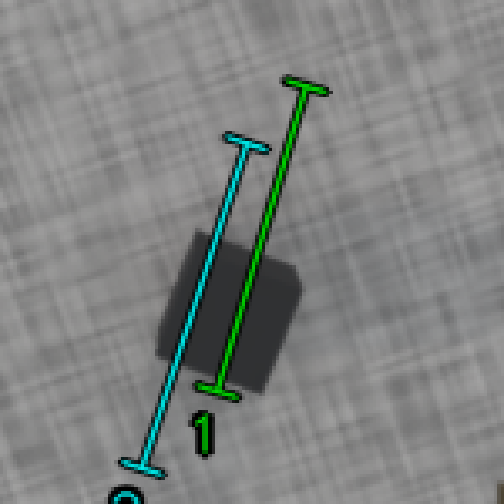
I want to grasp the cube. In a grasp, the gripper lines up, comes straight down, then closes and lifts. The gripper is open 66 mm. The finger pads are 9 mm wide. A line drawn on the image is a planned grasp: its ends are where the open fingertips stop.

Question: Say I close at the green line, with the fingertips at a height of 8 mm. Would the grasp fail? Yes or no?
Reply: No
